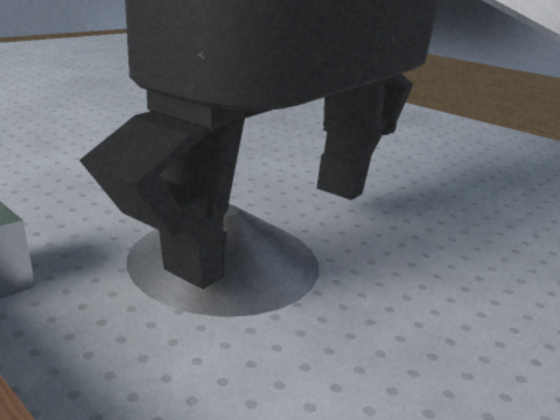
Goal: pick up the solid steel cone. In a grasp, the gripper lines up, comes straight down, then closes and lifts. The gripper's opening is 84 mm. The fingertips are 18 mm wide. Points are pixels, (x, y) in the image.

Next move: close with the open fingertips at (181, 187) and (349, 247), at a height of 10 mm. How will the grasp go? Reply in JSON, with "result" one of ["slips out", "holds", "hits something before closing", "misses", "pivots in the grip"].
{"result": "slips out"}
